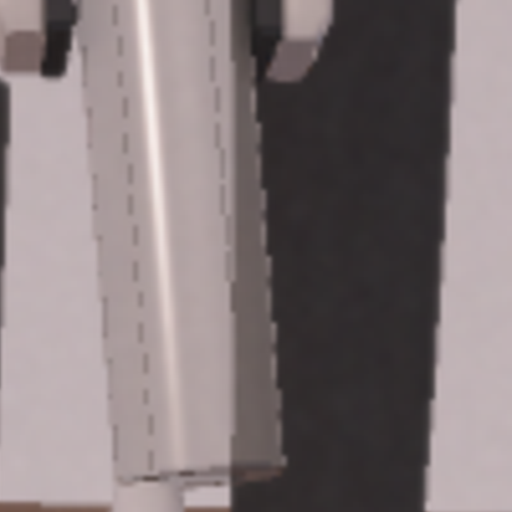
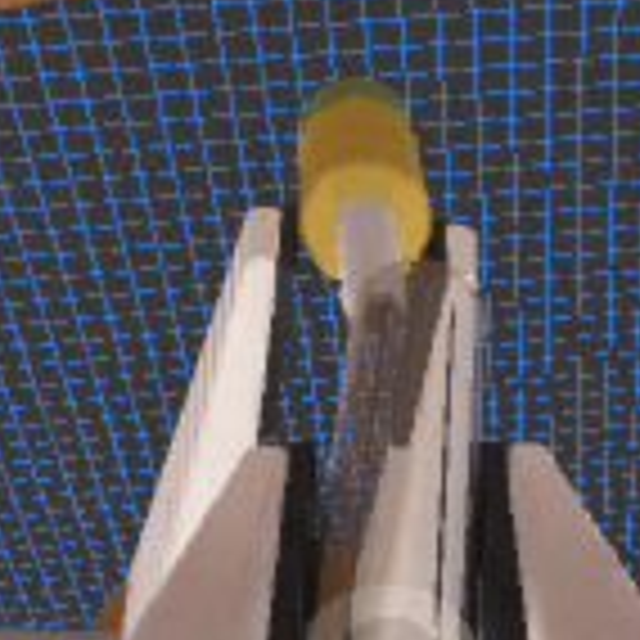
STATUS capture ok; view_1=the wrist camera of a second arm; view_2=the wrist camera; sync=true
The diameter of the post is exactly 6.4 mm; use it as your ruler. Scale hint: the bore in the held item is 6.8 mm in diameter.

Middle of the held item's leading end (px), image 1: [200, 479]
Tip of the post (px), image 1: [148, 490]
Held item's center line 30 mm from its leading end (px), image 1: [166, 57]
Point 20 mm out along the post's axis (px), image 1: [148, 219]
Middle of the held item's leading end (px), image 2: [418, 316]
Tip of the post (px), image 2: [376, 317]
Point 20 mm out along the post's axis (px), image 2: [385, 400]
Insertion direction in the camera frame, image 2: [-0.11, -0.38, 0.92]
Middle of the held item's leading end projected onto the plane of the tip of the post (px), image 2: [417, 312]
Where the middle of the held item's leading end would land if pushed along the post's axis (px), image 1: [200, 494]
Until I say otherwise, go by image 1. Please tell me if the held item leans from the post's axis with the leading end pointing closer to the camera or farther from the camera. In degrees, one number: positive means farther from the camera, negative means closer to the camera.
8
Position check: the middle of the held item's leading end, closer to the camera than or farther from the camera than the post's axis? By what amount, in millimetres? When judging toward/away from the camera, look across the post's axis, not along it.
Farther, 1.0 mm
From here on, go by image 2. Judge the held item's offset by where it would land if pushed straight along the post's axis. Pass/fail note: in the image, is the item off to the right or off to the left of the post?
Off to the right
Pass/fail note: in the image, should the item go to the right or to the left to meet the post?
To the left
